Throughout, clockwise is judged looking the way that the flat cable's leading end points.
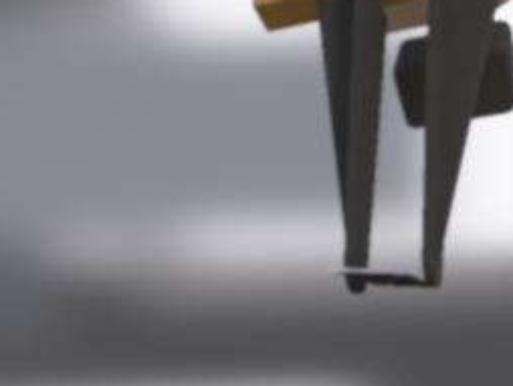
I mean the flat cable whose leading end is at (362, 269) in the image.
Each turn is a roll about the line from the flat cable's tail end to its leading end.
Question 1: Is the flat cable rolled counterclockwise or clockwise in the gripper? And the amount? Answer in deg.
Counterclockwise, 7°

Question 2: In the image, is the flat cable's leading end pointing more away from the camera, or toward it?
Toward
